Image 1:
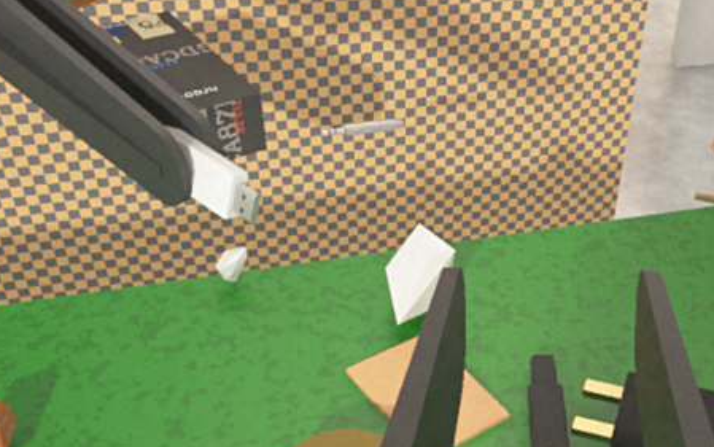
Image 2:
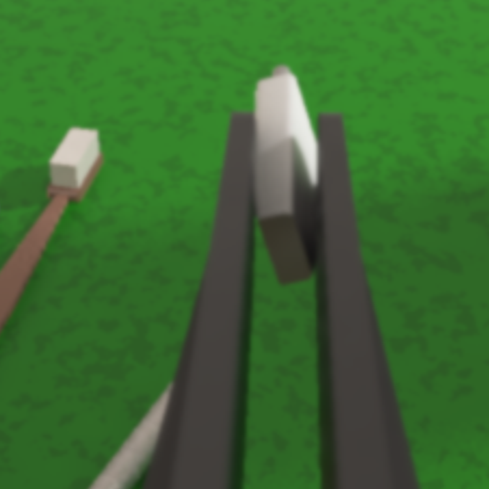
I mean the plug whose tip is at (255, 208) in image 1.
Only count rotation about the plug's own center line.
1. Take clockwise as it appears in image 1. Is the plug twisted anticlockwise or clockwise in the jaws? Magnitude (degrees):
clockwise, 16°
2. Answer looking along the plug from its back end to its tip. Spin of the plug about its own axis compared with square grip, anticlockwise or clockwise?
anticlockwise
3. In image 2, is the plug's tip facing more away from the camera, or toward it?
away
